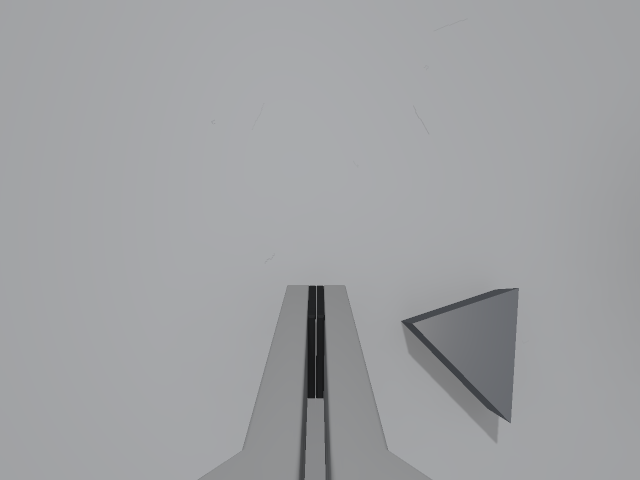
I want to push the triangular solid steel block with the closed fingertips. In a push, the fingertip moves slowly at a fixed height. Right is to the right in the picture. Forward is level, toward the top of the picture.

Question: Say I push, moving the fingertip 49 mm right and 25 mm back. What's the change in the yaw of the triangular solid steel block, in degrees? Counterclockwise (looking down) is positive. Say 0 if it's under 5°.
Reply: 14
